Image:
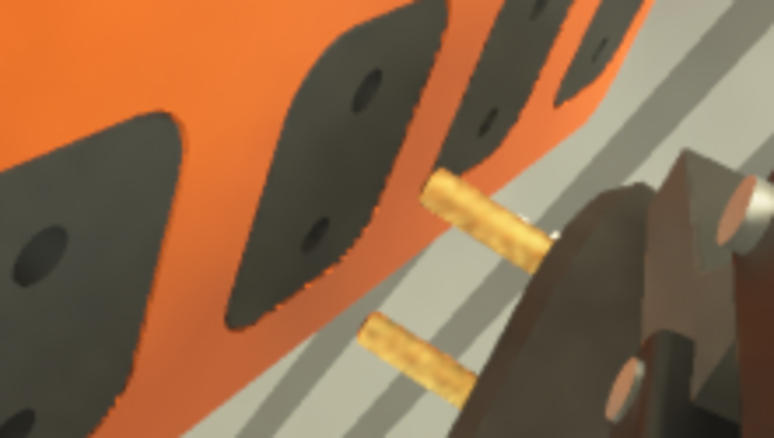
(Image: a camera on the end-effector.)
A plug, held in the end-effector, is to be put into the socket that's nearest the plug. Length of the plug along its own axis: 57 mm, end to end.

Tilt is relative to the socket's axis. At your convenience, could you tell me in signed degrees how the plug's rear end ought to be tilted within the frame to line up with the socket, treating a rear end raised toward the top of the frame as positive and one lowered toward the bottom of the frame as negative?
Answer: -2°
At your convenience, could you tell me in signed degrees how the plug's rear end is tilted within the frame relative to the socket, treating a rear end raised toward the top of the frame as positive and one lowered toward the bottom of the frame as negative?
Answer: +2°
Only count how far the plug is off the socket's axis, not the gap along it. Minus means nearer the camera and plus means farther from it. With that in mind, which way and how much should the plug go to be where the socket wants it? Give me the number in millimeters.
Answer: -3.4 mm
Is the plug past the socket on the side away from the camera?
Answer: Yes
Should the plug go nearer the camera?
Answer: Yes
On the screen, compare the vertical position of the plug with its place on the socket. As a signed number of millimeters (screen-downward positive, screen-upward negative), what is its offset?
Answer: +4.7 mm
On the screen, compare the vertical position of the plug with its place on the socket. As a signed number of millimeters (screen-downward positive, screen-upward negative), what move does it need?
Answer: -4.7 mm
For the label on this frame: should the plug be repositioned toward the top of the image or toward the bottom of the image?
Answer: Top
